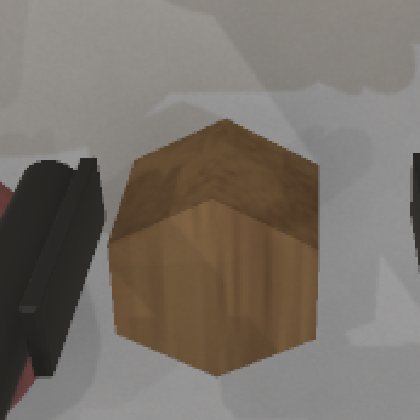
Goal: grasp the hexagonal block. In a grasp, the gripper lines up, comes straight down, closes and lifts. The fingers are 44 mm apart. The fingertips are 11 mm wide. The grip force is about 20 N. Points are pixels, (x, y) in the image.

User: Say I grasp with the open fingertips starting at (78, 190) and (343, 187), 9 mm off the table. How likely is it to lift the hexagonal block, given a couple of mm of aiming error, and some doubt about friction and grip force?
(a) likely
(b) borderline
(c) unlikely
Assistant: b
